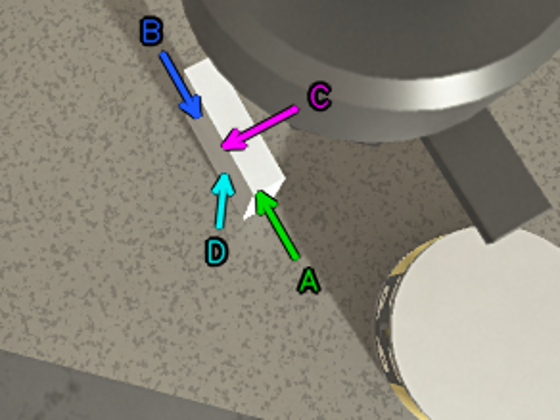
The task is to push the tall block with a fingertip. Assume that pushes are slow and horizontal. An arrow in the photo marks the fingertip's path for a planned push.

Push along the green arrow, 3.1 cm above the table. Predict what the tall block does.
It slides along with almost no turn.

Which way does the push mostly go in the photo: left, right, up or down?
up

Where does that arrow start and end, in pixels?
From (295, 257) to (259, 194)
